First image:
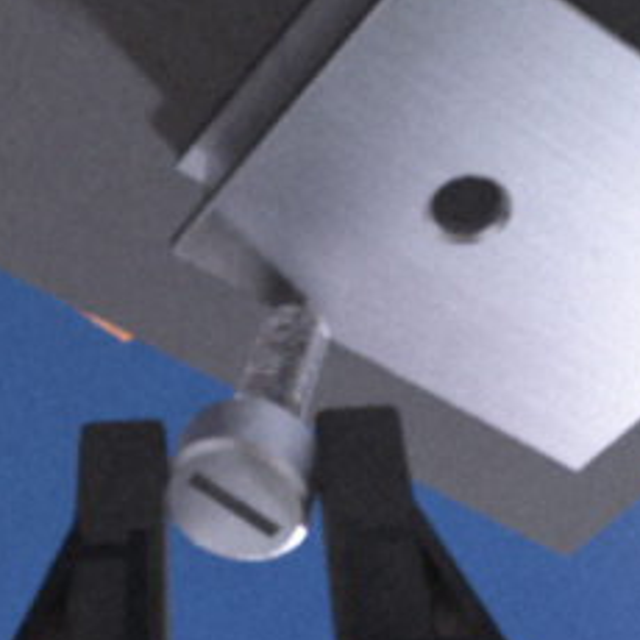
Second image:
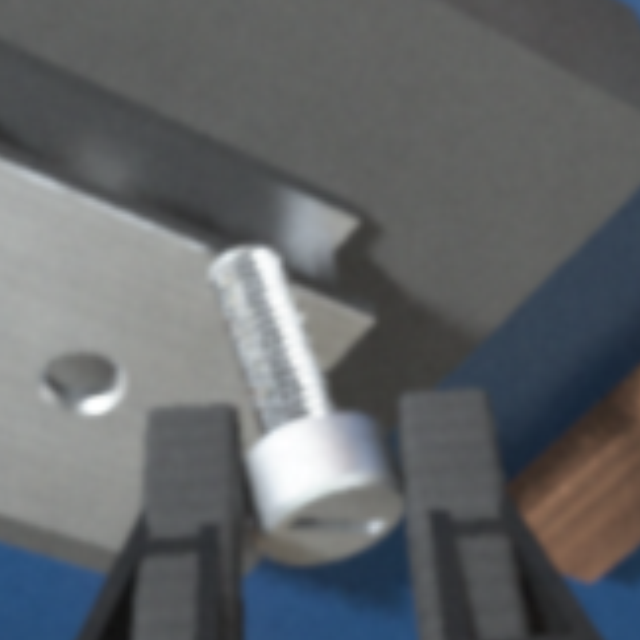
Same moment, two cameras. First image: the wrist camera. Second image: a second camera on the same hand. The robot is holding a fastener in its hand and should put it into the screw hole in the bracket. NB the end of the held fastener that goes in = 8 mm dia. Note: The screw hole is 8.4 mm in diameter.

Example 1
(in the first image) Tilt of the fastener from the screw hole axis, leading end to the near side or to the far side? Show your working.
Leading end at (296, 332)
30 mm back along its center line: (239, 491)
If it were straight, that would be at (300, 527)
The difference has a component of 33.7 px to the near side
At about 6.78 px/mm, that's 33.7 / 6.78 = 5.0 mm
Its rear end leans asin(5.0 / 30) = 10° that way, so its leading end points to the far side
Answer: Far side

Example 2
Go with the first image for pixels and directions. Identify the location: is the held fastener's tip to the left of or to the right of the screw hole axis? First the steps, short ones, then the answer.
Leading end at (296, 332), screw hole at (467, 210)
Gap along the axis ≈ 1.1 mm
Pushed straight in, it lands at (295, 326)
Its miss has a component of 182.3 px left
Scale that way ≈ 8.7 px/mm
Offset = 182.3 / 8.7 = 21.0 mm
Answer: Left

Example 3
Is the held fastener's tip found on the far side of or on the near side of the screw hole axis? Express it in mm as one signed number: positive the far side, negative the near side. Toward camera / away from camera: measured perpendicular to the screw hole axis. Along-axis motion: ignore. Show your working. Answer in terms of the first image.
The first image: leading end at (296, 332), screw hole at (467, 210)
The second image: leading end at (244, 268), screw hole at (82, 382)
Let g be the gap along the axis, d the offset away from the first image's camera, and s the offset to the right in the first image
s ≈ -20.9 mm
In the first image it looks 10.5 mm out along the axis: 0.61 g + 0.79 d + 0.08 s = 10.5
In the second image it looks -12.2 mm out along the axis: 0.74 g - 0.65 d + 0.16 s = -12.2
Solving: g = 0.9 mm, d = 14.7 mm
Answer: 14.7

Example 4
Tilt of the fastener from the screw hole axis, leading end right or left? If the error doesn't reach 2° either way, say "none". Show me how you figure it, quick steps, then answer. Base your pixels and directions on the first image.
Leading end at (296, 332)
30 mm back along its center line: (239, 491)
If it were straight, that would be at (300, 527)
The difference has a component of 56.1 px left
At about 9.86 px/mm, that's 56.1 / 9.86 = 5.7 mm
Its rear end leans asin(5.7 / 30) = 11° that way, so its leading end points right
Answer: Right

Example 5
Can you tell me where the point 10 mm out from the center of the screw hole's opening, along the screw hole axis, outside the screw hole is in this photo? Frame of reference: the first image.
(478, 266)

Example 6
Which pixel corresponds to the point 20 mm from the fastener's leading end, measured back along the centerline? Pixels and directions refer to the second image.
(298, 421)

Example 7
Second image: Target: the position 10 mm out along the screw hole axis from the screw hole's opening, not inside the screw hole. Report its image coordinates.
(80, 451)

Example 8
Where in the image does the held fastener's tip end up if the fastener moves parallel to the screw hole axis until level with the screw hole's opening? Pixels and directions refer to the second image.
(243, 261)
